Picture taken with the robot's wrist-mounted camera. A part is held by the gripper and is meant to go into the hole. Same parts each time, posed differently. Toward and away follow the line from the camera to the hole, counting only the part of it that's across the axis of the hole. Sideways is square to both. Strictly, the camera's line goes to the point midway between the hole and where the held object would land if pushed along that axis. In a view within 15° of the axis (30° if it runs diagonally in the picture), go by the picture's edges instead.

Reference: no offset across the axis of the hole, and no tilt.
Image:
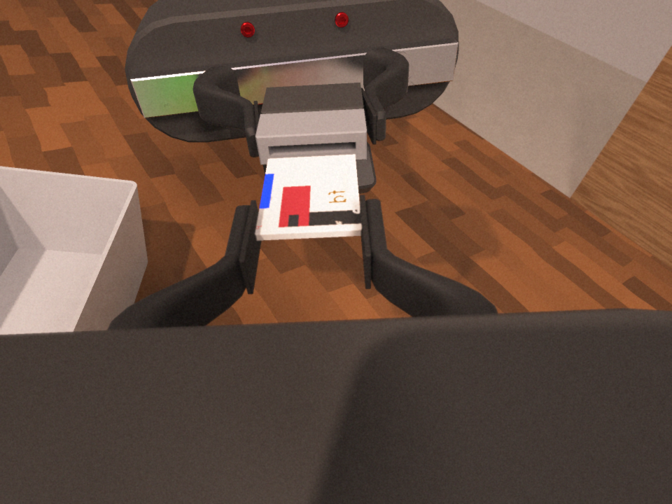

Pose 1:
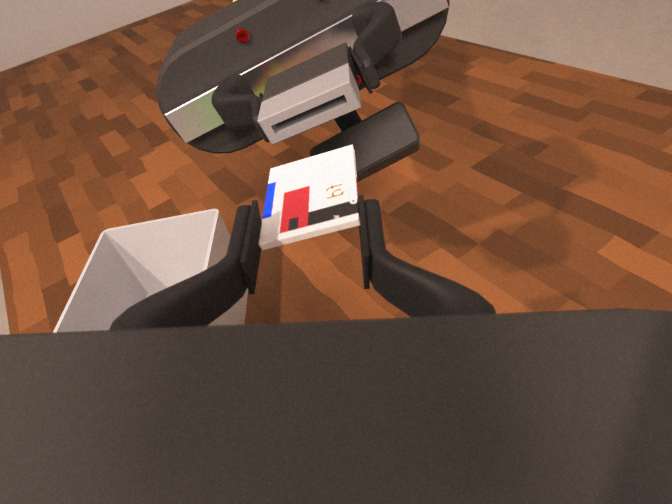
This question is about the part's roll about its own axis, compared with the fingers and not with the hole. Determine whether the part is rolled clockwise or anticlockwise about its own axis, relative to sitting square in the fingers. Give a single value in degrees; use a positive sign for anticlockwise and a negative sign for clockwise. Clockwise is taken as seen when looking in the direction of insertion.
+15.2

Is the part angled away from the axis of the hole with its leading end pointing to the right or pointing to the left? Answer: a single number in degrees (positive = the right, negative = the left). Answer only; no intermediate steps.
0.0

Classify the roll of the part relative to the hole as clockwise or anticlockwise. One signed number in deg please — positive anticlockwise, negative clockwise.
-5.8

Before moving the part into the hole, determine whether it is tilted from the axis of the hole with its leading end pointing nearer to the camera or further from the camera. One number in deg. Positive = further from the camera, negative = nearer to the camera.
0.0

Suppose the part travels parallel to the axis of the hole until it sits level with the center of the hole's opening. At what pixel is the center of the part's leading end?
(313, 121)

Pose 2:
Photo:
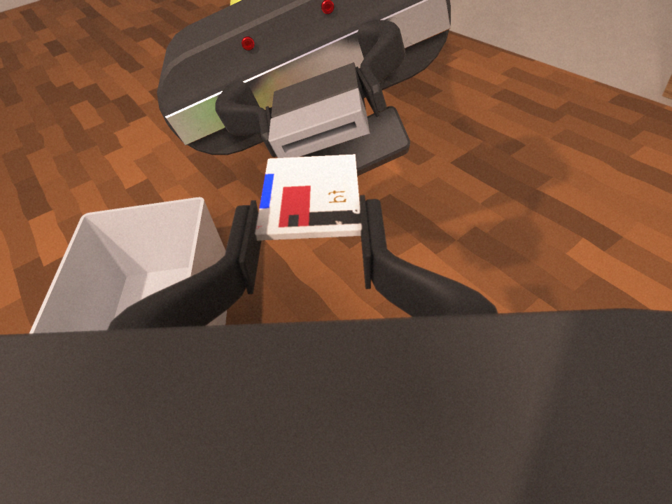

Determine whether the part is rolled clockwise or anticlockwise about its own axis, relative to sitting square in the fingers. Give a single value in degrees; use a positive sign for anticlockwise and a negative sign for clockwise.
0.0

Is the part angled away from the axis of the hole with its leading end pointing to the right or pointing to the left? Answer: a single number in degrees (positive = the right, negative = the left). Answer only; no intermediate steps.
+1.5

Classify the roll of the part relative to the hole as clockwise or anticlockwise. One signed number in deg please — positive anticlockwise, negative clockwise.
-16.9

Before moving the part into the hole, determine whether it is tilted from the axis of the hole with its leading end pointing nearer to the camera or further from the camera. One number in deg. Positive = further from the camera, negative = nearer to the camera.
+3.3

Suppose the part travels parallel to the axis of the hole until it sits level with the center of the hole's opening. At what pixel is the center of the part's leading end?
(311, 119)

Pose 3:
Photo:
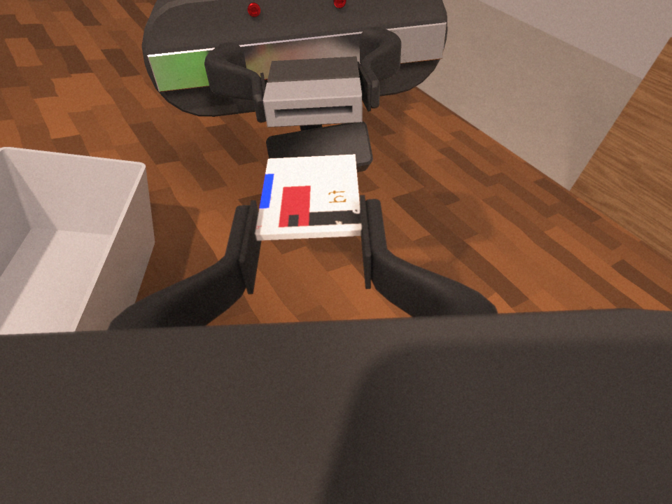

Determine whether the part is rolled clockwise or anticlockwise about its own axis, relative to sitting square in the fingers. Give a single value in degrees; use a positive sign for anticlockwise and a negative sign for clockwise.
0.0

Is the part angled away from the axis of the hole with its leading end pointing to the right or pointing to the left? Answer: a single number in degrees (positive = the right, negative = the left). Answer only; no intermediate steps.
+0.1

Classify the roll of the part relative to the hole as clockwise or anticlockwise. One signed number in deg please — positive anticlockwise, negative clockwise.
0.0

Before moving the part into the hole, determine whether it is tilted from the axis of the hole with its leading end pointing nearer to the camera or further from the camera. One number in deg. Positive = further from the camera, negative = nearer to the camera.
+0.1

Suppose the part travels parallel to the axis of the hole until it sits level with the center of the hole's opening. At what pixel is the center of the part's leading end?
(313, 113)

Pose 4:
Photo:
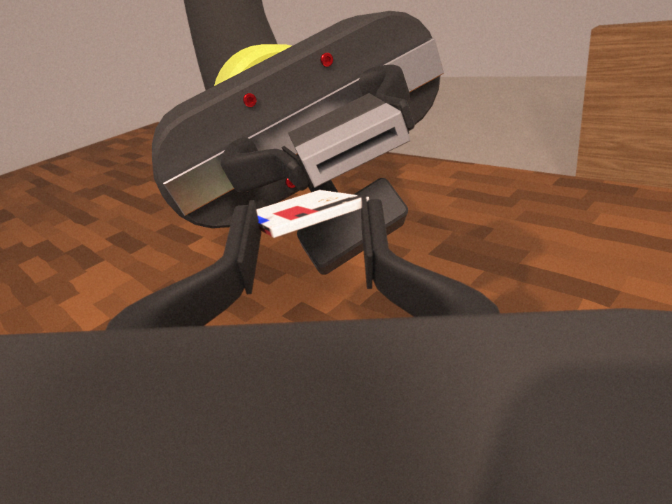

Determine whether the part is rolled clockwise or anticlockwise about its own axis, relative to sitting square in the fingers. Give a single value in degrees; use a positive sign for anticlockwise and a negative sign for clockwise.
+11.8

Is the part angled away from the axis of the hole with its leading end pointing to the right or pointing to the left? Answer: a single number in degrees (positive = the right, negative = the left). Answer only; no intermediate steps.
-17.4

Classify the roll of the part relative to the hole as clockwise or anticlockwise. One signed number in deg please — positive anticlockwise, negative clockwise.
-13.4

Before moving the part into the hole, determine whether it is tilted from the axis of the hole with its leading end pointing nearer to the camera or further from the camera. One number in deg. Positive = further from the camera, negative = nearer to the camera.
+9.1

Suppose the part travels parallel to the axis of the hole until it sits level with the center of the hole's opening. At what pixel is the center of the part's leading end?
(281, 201)
